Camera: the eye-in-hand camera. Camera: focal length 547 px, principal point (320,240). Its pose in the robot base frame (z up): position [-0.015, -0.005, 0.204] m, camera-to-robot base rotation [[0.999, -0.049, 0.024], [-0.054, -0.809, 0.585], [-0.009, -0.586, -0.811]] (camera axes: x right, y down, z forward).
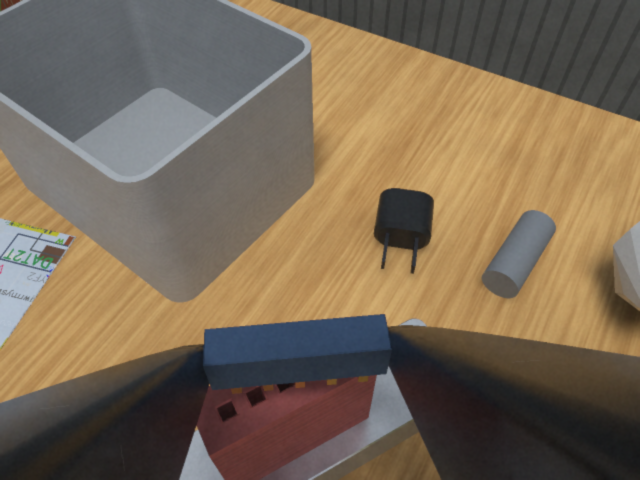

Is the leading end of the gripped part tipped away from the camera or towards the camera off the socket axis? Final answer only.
Towards

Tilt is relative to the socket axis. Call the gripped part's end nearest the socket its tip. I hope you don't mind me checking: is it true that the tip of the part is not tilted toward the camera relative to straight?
No
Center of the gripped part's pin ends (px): (300,383)
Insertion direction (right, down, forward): [0.01, 0.59, 0.81]
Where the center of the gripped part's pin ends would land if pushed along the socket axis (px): (300,386)

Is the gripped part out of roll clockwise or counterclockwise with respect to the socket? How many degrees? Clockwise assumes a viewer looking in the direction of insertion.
23.1 deg clockwise

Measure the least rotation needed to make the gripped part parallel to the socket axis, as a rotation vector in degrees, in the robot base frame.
[2, -1, 0]
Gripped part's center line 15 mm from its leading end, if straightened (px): (297,359)
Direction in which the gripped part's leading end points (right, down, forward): [0.00, 0.62, 0.78]
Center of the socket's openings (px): (283,381)

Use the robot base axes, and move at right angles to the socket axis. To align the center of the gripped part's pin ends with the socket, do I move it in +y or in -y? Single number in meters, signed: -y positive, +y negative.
-0.0017
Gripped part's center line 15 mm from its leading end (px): (298,356)

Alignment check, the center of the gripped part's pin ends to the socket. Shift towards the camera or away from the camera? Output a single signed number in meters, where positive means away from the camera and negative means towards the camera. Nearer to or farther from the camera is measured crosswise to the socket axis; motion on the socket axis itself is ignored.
0.0022

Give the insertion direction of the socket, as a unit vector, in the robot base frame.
[0.00, 0.00, -1.00]

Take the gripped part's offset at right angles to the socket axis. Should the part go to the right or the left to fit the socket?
It should go to the left.

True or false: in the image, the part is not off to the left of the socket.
True

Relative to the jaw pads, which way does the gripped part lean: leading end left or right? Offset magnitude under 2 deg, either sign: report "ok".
ok
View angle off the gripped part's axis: 23.7 deg

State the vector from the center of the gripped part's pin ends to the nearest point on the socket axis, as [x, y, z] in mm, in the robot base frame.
[-4.3, 1.7, 0.0]
